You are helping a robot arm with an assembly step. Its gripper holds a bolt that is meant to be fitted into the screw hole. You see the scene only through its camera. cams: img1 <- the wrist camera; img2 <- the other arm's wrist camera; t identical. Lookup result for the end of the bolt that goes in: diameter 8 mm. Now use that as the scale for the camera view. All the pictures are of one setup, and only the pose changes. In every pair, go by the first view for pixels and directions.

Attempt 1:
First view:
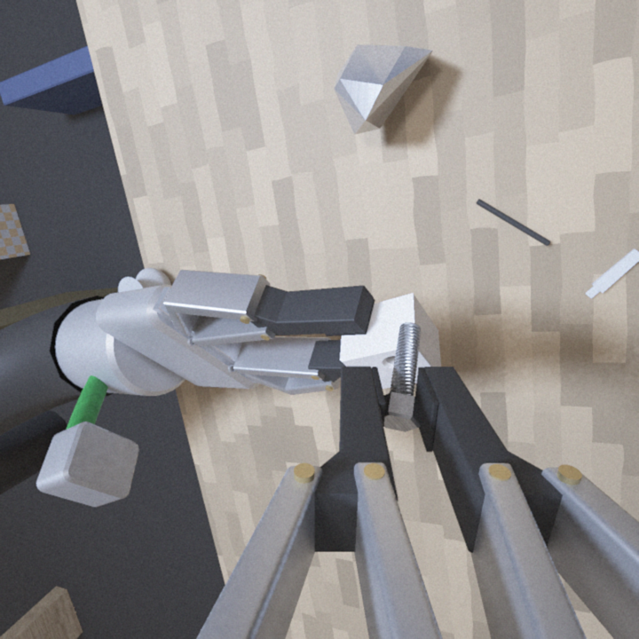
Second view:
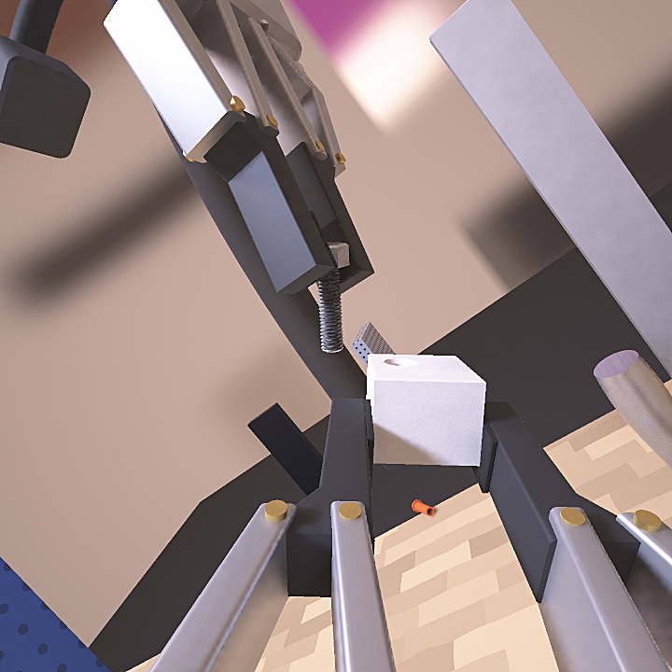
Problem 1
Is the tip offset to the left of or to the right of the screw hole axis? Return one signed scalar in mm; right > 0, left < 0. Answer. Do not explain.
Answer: 5.9
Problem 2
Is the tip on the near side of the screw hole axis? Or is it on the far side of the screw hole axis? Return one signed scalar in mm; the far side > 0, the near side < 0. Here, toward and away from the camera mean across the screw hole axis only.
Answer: -26.5
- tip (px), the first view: (410, 328)
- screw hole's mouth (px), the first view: (395, 362)
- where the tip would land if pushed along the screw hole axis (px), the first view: (410, 326)
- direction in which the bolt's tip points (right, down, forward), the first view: [0.22, -0.81, 0.55]

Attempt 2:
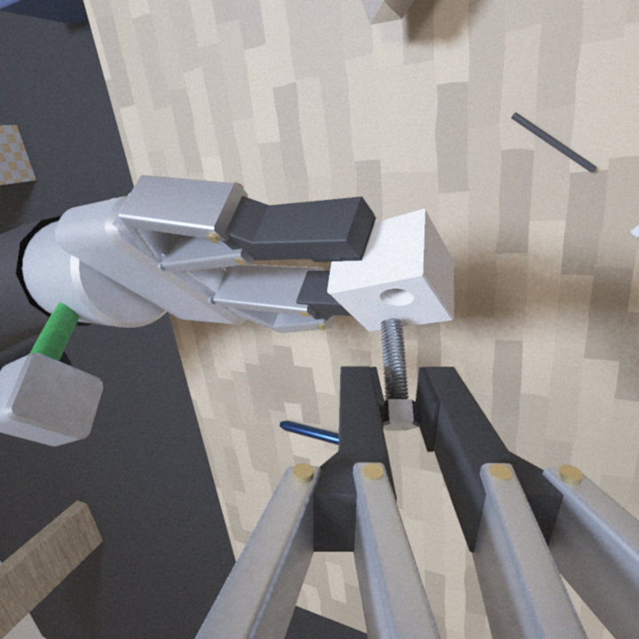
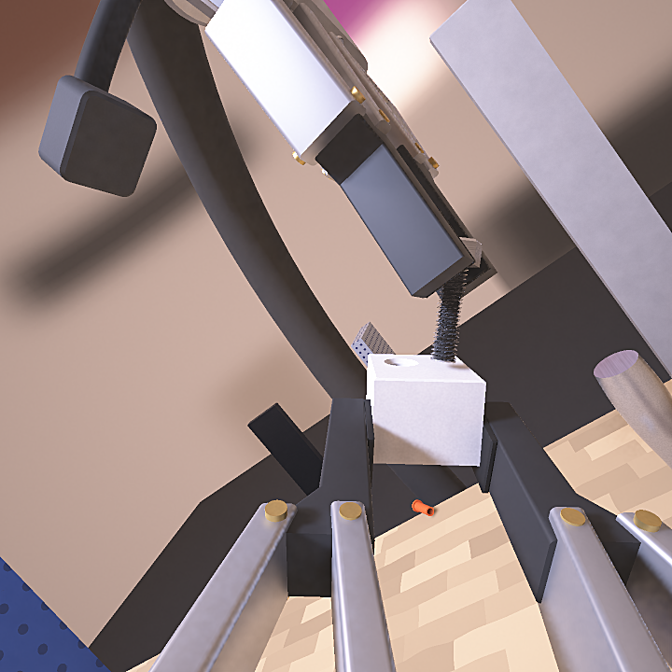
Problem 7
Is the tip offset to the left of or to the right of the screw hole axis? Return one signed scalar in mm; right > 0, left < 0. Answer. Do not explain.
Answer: -1.1
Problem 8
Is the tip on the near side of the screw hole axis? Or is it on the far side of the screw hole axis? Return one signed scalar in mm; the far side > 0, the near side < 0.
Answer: 13.6
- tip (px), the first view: (391, 321)
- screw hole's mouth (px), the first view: (396, 297)
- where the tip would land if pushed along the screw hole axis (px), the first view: (391, 316)
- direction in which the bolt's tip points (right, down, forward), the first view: [0.01, -0.90, 0.43]

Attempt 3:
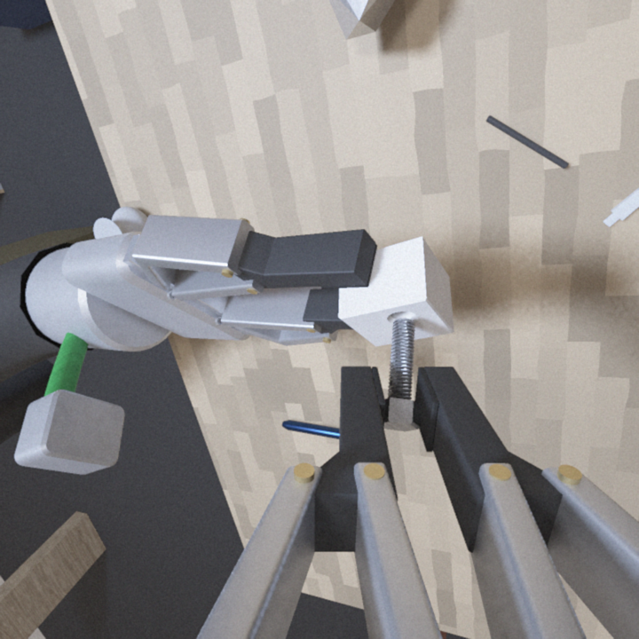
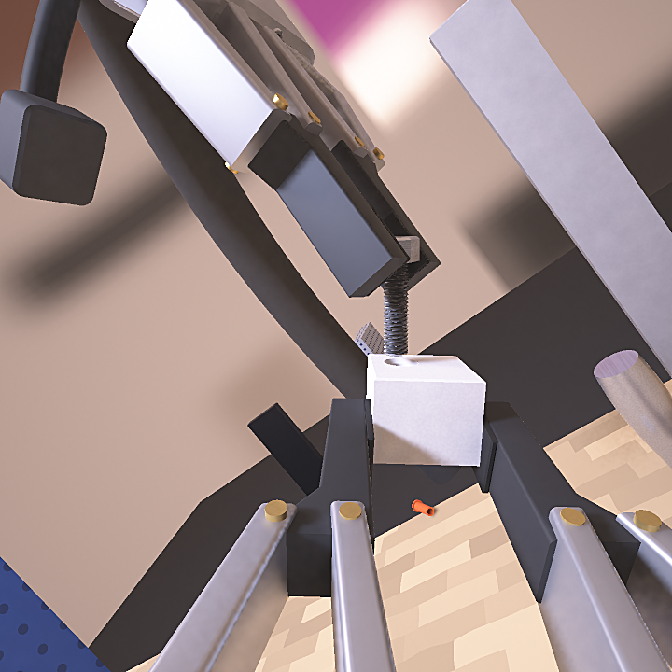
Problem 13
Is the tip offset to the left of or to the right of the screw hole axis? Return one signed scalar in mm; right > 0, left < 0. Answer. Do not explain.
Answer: 0.6
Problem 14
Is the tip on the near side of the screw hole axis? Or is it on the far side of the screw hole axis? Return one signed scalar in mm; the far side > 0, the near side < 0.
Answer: -2.0
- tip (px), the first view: (404, 322)
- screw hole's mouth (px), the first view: (402, 318)
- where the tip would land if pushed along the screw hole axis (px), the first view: (403, 315)
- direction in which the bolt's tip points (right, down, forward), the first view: [0.14, -0.89, 0.42]
